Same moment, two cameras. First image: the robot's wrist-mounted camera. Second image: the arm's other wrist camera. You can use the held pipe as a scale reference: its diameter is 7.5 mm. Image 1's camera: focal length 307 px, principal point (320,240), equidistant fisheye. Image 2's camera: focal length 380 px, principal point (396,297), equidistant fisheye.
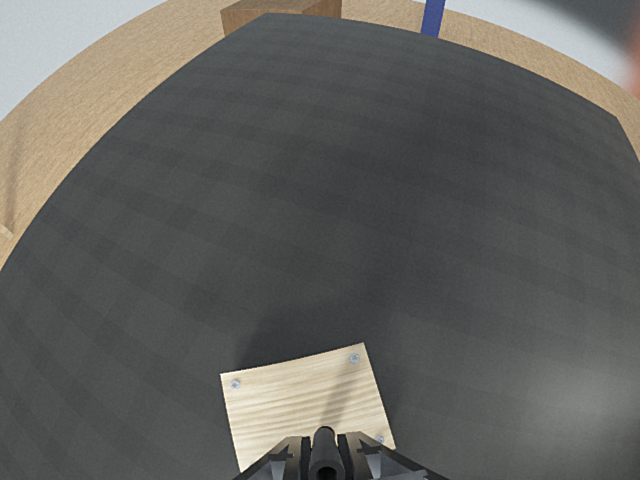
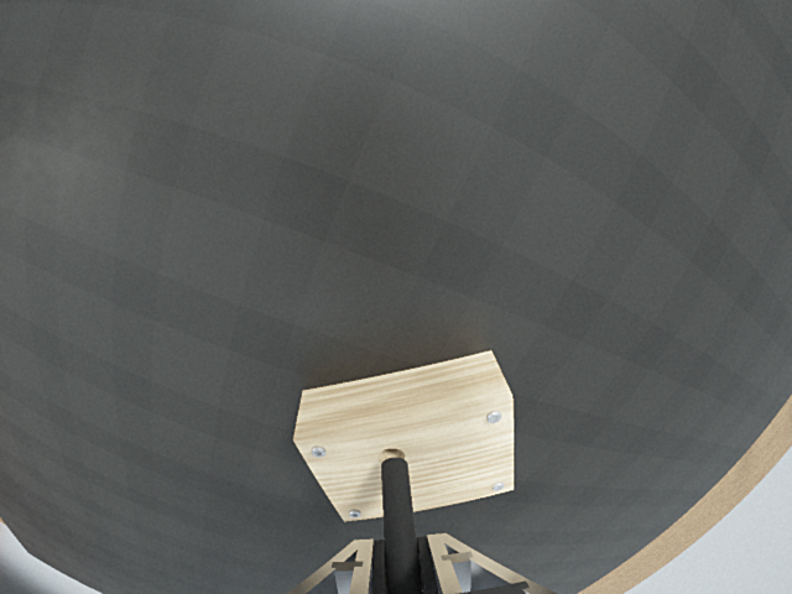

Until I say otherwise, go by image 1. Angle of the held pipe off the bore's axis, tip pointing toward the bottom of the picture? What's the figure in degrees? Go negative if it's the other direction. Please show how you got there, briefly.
Tip at (323,437)
50 mm back along its center line: (326,470)
If it were straight, that would be at (324,457)
The difference has a component of 13.1 px toward the bottom of the picture
At about 4.25 px/mm, that's 13.1 / 4.25 = 3.1 mm
Its tail end leans asin(3.1 / 50) = 4° that way, so its tip points toward the top of the picture
Final answer: -4
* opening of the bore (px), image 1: (325,435)
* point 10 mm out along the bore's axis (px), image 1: (325,437)
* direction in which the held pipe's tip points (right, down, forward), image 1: [0.00, 0.47, 0.88]
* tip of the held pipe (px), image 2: (394,465)
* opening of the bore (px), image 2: (391,456)
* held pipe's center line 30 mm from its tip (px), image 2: (402,560)
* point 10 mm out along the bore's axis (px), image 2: (393,485)
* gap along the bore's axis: 3.7 mm
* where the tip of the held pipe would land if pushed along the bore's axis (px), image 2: (393,455)
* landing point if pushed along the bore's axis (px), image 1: (323,436)
